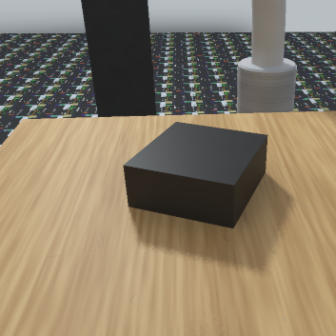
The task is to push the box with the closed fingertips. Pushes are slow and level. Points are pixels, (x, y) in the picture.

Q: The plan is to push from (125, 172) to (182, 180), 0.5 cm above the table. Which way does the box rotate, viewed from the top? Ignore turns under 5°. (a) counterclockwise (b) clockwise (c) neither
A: c
